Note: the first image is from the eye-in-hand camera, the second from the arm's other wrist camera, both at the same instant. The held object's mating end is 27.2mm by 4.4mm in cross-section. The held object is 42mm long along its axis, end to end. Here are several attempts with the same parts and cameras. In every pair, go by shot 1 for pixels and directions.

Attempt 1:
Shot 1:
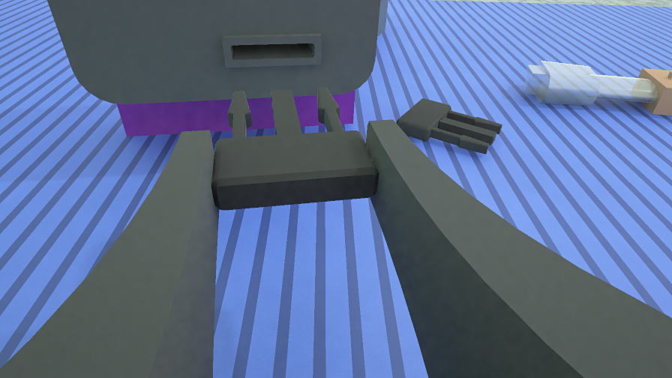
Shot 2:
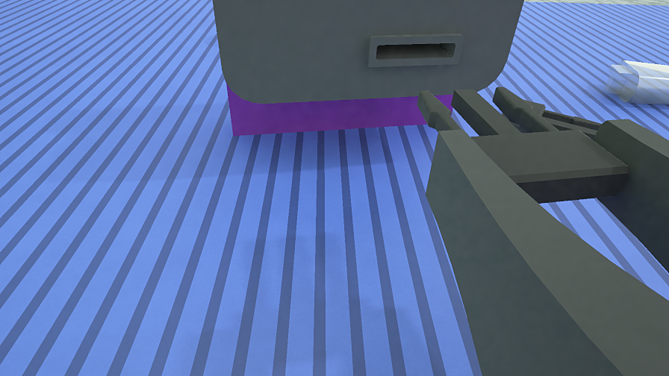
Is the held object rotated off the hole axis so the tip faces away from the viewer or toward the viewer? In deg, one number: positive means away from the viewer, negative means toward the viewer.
0
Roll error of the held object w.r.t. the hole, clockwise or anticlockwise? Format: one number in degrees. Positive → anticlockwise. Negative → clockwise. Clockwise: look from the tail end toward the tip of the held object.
0
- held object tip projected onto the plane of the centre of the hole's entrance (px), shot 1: (273, 51)
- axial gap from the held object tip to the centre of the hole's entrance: 36.3 mm

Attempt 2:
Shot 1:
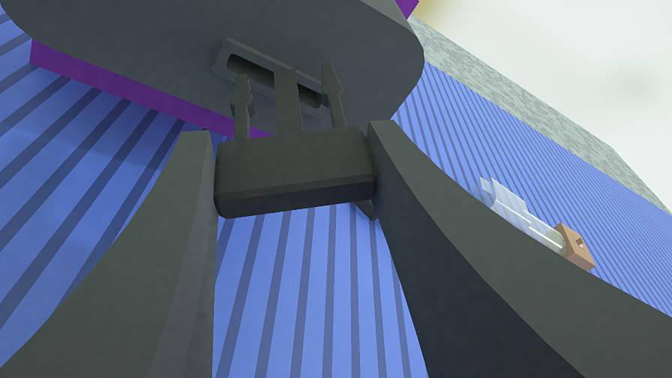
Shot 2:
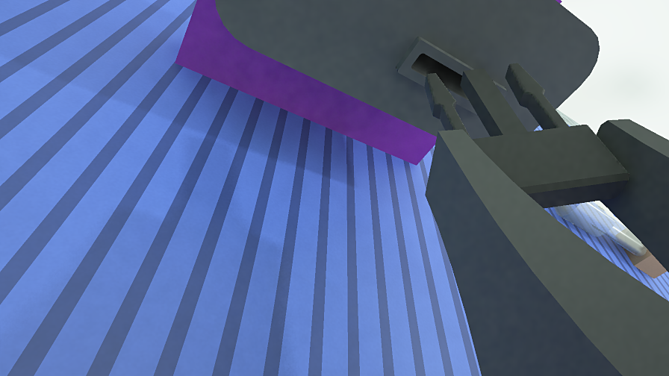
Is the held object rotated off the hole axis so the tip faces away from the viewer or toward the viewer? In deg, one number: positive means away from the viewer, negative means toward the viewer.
-5
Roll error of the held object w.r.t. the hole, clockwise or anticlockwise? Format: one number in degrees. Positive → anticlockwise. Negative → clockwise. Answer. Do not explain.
+34
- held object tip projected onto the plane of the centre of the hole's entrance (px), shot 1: (285, 70)
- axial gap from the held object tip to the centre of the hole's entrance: 3.3 mm

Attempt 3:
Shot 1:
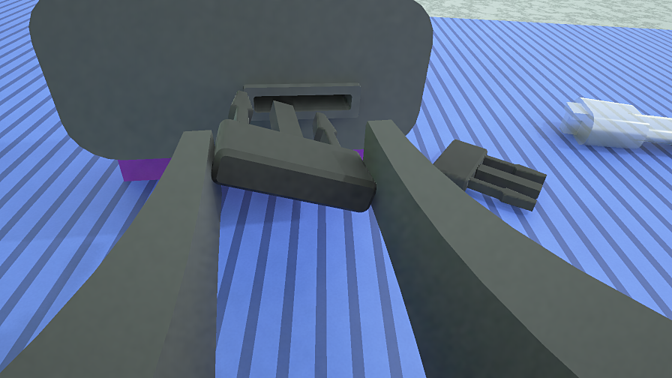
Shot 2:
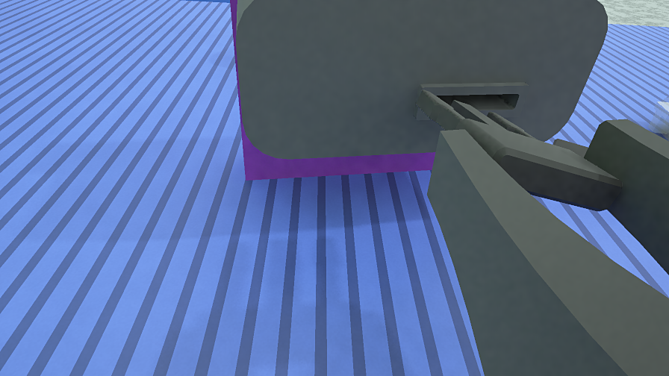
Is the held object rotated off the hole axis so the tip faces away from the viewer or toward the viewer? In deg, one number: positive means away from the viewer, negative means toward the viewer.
+7
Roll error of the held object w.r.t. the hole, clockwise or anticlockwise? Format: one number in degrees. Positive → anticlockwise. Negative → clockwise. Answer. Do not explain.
-17
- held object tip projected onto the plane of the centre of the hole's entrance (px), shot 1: (279, 103)
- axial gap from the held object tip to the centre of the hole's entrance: 4.2 mm

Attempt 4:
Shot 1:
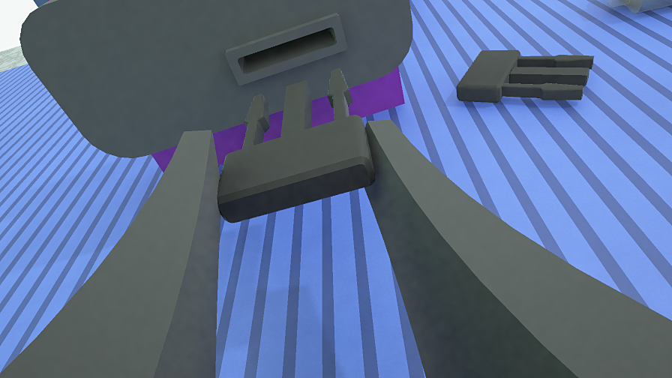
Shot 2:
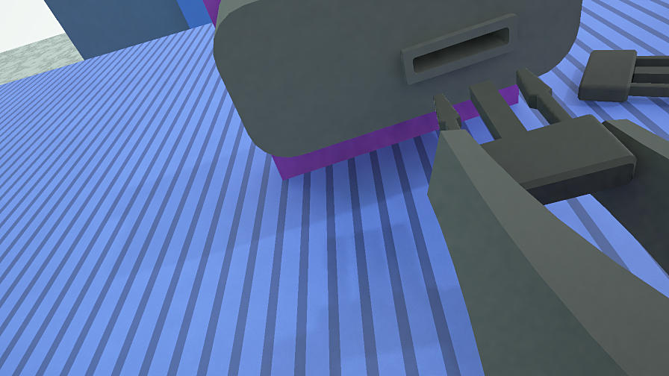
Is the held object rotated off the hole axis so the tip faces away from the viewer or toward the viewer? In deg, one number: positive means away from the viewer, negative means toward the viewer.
-2
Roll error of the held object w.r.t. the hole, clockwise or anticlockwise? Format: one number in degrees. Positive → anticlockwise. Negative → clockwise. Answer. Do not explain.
+3
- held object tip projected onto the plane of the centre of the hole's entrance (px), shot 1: (294, 74)
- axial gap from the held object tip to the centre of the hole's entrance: 11.1 mm

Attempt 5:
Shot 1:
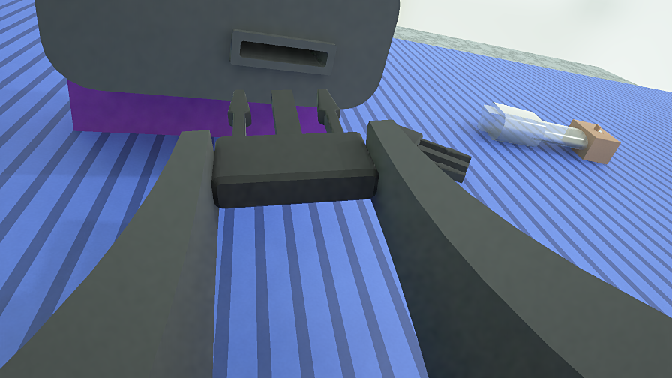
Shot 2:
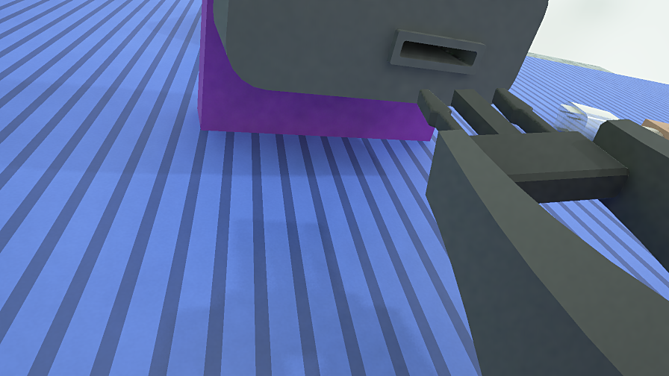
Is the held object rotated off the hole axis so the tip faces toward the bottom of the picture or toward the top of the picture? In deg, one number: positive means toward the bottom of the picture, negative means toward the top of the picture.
-1
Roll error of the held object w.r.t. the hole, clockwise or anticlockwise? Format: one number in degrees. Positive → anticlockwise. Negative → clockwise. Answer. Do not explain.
+10
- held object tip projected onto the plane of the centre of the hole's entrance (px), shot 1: (264, 67)
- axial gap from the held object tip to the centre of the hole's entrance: 23.7 mm
